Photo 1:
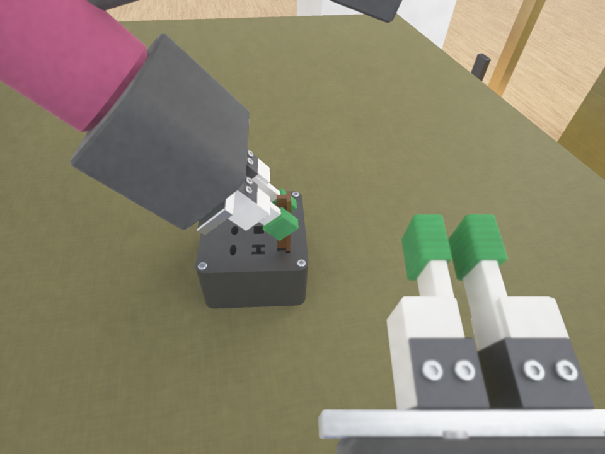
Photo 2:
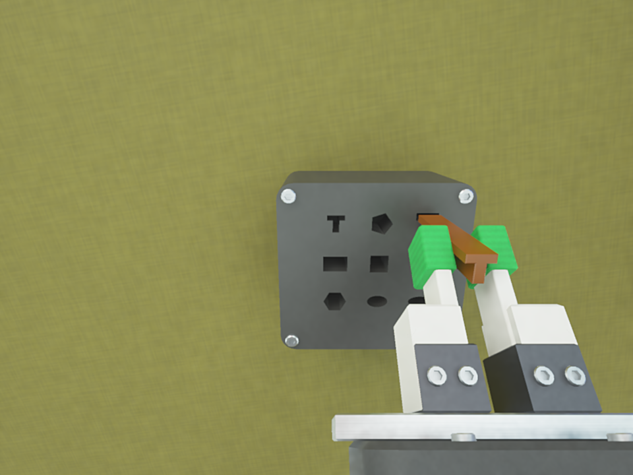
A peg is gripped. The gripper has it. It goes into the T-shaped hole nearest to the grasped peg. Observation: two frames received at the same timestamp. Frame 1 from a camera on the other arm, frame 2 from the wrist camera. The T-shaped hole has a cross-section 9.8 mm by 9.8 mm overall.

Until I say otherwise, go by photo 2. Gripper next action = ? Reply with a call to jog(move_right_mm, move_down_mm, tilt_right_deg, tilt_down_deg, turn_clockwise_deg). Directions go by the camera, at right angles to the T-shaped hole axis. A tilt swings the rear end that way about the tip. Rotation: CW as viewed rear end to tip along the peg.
jog(0.0, 0.0, 0, 0, 0)
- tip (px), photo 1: [283, 246]
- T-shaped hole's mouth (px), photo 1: [283, 248]
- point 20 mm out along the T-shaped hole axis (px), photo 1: [283, 230]
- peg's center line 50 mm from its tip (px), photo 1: [283, 196]
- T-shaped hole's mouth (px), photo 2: [426, 224]
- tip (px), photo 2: [428, 225]
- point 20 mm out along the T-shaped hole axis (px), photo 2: [442, 237]
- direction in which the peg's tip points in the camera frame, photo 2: [0.00, -0.29, 0.96]
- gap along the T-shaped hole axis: 2.6 mm
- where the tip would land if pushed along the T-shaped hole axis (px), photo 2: [426, 224]
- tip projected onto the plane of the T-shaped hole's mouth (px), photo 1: [283, 248]
